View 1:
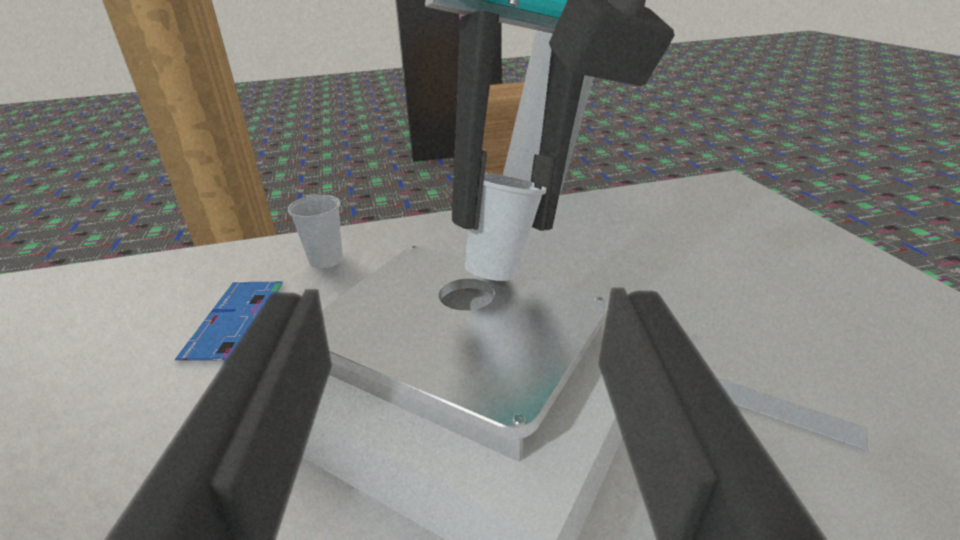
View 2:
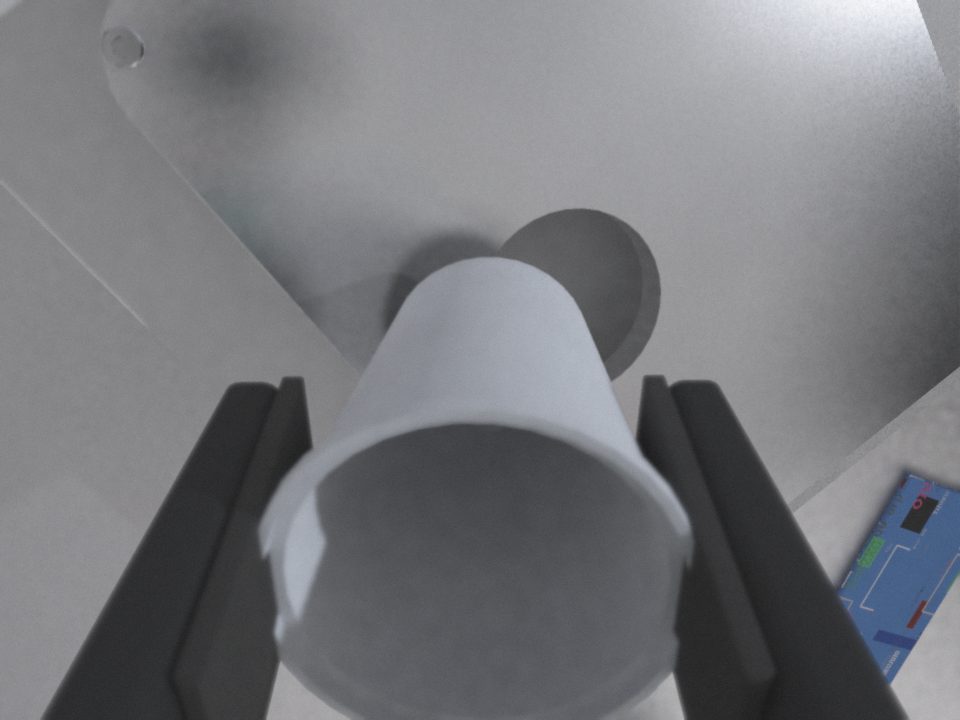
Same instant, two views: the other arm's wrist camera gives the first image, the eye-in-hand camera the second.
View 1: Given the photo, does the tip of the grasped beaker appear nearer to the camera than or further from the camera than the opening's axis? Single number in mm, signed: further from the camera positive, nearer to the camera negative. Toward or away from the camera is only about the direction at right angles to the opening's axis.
+9
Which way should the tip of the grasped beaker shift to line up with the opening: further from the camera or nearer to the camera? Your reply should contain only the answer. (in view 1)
nearer
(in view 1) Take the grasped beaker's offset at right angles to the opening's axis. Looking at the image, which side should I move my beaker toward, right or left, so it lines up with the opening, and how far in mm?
Left, 13 mm
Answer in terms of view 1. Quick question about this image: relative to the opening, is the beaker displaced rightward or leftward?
It's displaced rightward.
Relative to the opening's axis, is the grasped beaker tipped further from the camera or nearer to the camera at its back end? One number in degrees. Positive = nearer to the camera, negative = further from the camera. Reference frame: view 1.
-14
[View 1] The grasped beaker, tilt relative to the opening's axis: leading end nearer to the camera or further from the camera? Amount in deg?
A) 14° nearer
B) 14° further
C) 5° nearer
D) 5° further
A
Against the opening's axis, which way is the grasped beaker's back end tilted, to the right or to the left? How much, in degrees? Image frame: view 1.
13° right
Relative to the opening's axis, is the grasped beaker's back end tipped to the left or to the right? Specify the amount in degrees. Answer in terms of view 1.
13° right
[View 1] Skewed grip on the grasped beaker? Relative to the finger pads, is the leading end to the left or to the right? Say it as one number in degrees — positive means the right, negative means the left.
-3
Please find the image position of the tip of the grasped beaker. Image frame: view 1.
(490, 271)
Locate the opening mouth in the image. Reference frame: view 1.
(466, 293)
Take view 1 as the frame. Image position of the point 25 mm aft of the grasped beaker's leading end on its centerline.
(498, 228)
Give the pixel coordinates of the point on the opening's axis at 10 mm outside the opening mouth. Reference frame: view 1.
(465, 278)
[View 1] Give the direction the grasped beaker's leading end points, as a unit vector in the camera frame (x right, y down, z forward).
[-0.18, 0.93, 0.31]
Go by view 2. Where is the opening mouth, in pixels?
(571, 306)
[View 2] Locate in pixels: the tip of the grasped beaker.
(490, 349)
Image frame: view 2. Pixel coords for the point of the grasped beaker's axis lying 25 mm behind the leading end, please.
(484, 445)
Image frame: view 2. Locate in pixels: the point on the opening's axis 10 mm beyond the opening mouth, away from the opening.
(596, 325)
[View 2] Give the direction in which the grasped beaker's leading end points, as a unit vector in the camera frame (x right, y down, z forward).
[0.03, -0.46, 0.89]
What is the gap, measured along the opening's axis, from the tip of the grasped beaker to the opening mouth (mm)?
8
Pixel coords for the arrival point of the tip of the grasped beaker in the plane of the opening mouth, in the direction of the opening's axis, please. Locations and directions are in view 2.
(475, 332)
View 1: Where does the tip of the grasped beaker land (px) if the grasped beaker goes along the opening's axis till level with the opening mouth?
(490, 284)
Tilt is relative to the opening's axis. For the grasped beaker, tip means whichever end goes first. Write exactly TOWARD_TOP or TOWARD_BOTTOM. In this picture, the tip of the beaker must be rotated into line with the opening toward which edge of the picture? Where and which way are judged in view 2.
TOWARD_BOTTOM
